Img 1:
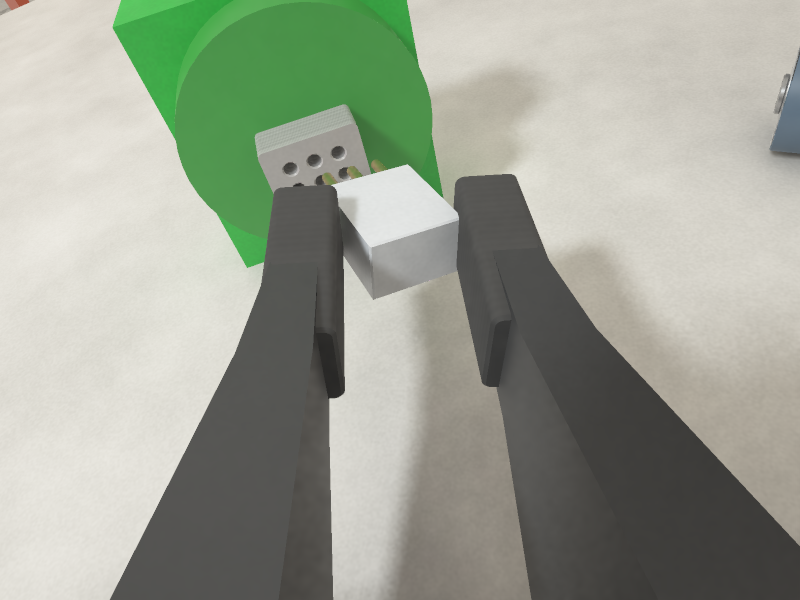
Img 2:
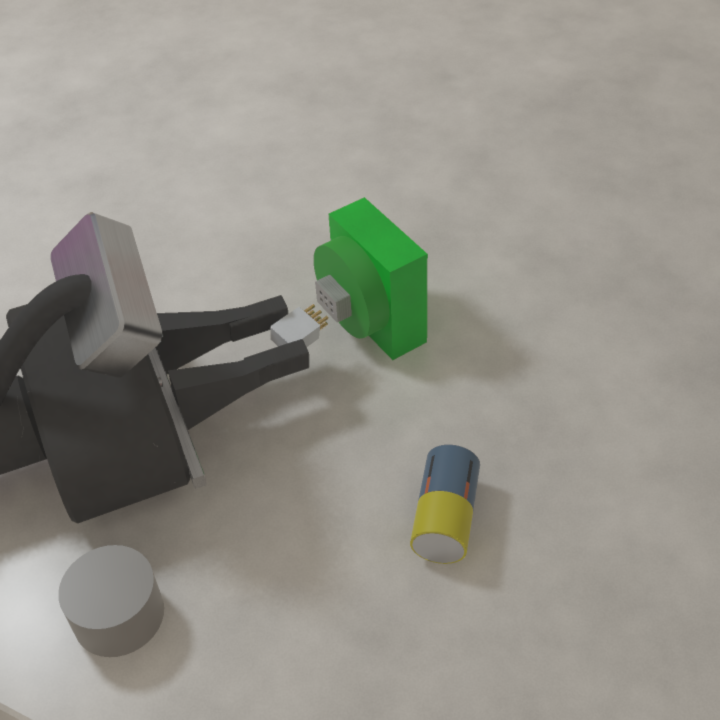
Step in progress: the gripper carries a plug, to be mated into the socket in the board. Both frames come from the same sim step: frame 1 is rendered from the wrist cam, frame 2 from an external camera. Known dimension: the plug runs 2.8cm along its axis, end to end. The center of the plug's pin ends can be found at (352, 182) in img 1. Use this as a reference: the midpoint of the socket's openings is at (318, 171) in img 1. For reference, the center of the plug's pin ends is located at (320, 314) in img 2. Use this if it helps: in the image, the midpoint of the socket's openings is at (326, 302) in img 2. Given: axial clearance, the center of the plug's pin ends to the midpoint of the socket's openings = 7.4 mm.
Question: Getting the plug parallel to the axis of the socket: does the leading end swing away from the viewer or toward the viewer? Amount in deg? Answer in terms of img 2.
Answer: Toward, 7 deg
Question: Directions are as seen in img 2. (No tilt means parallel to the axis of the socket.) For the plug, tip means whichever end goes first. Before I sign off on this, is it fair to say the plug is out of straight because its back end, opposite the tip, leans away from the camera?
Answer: No
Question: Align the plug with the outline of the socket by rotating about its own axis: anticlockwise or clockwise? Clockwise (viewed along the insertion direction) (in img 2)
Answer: Anticlockwise
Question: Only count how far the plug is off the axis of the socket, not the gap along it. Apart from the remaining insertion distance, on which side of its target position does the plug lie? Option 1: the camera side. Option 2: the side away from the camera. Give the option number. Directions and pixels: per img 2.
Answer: 1
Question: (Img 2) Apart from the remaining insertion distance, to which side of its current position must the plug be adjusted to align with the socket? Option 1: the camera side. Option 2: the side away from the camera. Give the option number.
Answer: 2
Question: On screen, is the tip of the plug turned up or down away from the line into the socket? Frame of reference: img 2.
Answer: up
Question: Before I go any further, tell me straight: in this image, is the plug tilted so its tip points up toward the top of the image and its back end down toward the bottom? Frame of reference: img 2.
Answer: Yes
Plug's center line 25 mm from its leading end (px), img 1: (409, 250)
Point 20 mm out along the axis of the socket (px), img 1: (335, 228)
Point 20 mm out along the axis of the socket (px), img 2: (294, 317)
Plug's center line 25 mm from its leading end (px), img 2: (285, 339)
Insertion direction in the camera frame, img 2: [0.83, -0.43, 0.35]
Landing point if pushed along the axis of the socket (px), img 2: (332, 308)
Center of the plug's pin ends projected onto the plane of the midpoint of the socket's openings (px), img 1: (345, 163)
